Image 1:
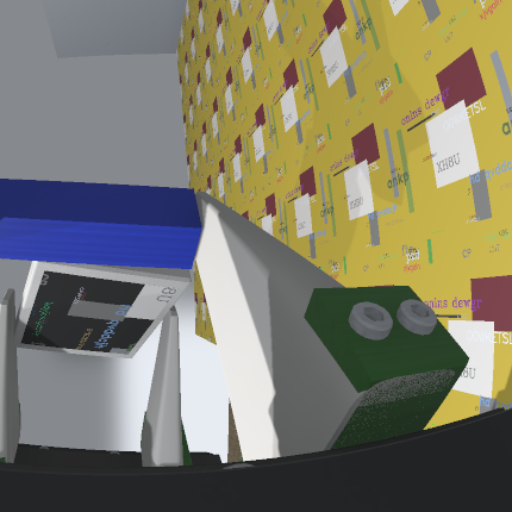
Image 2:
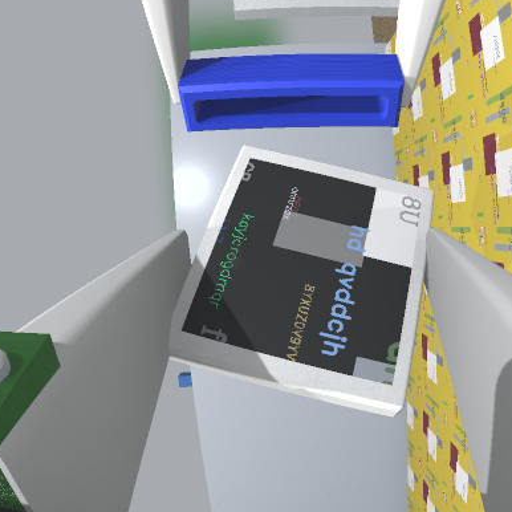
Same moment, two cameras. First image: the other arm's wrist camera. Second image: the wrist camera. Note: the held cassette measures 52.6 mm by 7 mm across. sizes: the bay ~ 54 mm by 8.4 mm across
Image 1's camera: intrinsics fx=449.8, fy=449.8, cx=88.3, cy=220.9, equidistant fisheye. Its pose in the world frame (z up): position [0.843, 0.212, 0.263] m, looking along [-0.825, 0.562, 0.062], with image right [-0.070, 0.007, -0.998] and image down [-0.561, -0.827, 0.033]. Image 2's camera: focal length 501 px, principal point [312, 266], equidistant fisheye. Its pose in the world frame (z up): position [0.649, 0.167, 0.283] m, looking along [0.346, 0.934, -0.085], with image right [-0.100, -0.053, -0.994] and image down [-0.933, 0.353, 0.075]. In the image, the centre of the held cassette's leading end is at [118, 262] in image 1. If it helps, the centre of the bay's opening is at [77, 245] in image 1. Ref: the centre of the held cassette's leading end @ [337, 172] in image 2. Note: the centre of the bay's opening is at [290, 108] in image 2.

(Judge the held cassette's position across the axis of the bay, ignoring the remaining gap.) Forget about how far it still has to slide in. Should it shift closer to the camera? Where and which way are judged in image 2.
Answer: Yes
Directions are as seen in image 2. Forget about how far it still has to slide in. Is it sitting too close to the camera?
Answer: No
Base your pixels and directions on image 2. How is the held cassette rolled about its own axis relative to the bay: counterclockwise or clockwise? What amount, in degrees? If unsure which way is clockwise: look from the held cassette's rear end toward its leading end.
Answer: Clockwise, 6°
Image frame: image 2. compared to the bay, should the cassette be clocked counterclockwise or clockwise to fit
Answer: counterclockwise
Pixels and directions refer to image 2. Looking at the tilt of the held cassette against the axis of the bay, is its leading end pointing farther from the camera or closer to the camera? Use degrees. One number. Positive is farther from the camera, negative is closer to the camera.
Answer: -5
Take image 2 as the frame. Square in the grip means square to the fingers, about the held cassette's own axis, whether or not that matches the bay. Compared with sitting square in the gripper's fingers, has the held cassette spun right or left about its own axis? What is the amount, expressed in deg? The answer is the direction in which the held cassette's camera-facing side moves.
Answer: Right, 5°
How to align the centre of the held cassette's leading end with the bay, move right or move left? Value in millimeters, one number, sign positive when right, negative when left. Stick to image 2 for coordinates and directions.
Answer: -12.2
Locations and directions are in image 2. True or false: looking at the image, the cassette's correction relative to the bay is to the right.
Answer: False
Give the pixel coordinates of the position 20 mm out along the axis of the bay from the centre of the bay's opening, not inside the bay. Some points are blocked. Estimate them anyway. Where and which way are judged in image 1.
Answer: [76, 292]
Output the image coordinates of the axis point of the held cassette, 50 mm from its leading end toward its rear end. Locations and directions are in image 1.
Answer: [78, 336]
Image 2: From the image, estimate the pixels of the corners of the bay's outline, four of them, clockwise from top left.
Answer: [192, 100], [389, 95], [386, 119], [196, 124]
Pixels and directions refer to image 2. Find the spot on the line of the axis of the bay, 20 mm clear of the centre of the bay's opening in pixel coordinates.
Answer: [289, 155]
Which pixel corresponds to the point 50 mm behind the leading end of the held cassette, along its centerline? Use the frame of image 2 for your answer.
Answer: [290, 343]
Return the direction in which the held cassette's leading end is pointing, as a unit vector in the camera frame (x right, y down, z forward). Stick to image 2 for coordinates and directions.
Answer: [0.23, -0.83, 0.50]
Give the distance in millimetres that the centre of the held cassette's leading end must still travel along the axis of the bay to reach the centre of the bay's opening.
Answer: 15.9 mm
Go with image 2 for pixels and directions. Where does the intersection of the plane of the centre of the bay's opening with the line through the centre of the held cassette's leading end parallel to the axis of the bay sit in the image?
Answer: [334, 135]
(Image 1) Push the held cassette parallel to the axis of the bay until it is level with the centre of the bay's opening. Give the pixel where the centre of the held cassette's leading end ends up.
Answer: [121, 224]
